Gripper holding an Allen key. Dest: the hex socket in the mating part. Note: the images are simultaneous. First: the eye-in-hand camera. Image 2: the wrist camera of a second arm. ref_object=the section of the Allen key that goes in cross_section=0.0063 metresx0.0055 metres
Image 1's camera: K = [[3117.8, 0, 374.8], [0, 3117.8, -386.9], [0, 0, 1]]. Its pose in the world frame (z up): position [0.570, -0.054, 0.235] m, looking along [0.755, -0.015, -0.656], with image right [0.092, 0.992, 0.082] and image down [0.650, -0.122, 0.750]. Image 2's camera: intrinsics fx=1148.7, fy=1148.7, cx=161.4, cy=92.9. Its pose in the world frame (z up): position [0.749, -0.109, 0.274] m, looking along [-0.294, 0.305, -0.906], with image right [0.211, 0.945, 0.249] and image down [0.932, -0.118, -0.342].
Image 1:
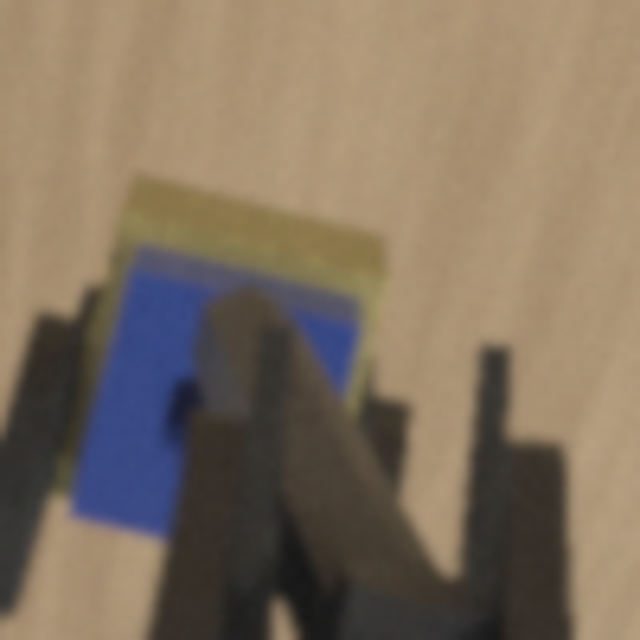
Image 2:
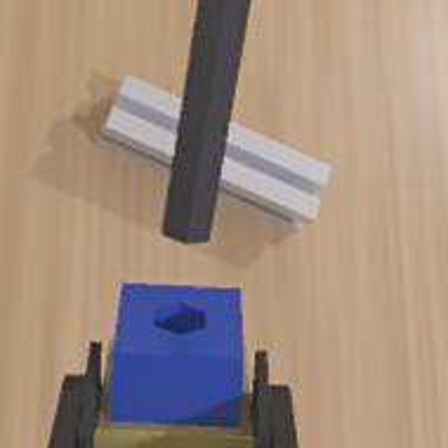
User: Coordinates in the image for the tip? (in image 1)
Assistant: (243, 337)

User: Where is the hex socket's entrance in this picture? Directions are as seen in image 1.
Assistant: (215, 421)

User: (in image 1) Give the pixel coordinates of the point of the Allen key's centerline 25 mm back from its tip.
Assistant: (292, 442)

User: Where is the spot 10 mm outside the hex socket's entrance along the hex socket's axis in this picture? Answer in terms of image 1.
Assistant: (209, 464)

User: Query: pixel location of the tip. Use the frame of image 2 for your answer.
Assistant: (185, 234)

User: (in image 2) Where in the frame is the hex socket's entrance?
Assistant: (179, 318)

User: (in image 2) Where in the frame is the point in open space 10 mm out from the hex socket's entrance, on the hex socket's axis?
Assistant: (183, 237)

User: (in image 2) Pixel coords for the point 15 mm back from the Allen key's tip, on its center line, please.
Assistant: (205, 110)

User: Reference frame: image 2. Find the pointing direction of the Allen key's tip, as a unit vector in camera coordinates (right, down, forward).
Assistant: [-0.14, 0.94, 0.31]

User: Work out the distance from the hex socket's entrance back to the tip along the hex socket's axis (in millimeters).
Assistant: 7.0

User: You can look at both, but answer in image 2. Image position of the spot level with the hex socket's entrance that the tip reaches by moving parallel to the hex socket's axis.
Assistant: (182, 288)

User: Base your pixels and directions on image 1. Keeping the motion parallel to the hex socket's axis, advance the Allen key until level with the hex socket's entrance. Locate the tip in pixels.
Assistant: (246, 312)

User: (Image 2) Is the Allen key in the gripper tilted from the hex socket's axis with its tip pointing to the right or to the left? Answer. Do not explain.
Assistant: Left

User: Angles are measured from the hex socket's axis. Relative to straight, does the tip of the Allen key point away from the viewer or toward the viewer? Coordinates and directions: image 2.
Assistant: toward

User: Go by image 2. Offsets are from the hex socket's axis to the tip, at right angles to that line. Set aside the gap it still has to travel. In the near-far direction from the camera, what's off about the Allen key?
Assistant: It's too far from the camera.

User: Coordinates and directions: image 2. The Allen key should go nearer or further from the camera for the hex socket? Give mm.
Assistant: Nearer, 6.5 mm.

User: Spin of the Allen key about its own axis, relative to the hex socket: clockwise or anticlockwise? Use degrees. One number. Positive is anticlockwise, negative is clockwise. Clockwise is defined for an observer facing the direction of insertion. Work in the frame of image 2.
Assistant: 1
